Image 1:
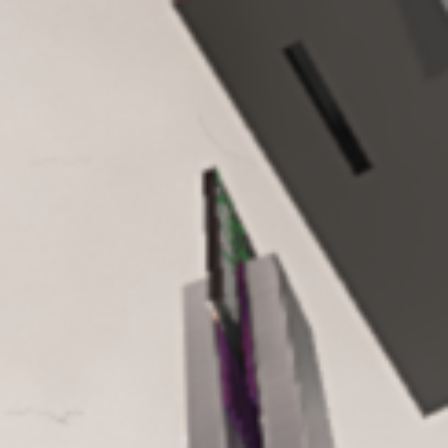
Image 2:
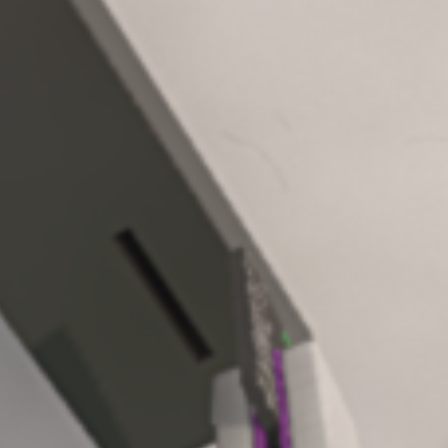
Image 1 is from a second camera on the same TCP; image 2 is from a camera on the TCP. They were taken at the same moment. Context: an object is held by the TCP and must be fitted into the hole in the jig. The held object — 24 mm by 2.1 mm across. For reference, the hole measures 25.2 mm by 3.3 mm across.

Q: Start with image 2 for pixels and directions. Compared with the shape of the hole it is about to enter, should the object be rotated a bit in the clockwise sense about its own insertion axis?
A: No
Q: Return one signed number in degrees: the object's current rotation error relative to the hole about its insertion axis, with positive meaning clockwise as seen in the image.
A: 6.3
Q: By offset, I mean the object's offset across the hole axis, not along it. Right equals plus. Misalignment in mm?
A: 15 mm
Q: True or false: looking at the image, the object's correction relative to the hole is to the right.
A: False
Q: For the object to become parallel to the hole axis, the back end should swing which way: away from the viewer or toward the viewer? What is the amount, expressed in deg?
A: 0.4 deg away
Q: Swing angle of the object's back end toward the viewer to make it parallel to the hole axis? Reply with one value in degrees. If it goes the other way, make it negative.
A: -0.4
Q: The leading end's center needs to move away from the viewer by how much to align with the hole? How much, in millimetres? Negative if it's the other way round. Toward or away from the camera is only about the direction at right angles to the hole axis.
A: 8
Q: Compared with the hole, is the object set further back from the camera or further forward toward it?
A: Further forward
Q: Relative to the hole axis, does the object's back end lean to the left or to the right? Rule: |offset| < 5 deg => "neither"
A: neither
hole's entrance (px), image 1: (328, 110)
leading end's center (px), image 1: (241, 237)
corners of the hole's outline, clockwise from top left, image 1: (281, 49), (300, 39), (374, 168), (355, 177)
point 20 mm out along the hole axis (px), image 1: (346, 170)
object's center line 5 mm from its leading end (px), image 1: (243, 256)
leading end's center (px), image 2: (272, 322)
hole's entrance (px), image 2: (163, 297)
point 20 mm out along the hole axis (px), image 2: (161, 369)
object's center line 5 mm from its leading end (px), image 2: (274, 341)
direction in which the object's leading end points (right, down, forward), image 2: [-0.03, -0.38, 0.92]
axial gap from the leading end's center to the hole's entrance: 23 mm
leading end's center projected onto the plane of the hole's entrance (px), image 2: (263, 242)
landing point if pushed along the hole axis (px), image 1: (232, 162)
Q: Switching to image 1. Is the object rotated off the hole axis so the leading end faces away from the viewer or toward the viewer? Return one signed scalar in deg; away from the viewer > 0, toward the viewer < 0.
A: -0.3
